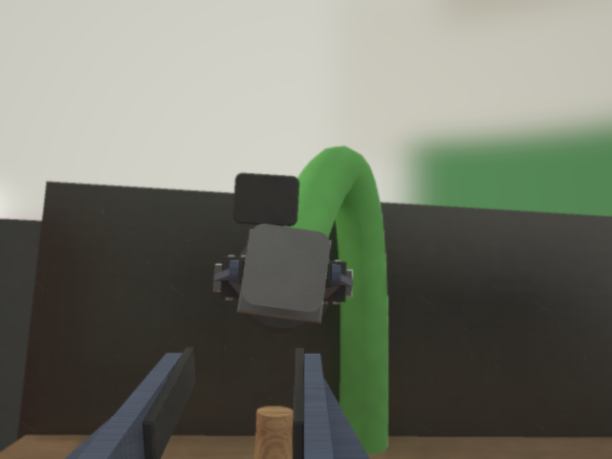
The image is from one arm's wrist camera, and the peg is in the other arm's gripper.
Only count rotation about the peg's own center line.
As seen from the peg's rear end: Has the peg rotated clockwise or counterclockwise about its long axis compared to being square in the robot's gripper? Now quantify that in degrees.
5° counterclockwise
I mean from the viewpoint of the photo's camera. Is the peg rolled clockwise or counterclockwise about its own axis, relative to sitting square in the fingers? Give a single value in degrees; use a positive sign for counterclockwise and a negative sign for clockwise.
-5
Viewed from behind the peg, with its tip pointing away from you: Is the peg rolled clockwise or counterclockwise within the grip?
Counterclockwise
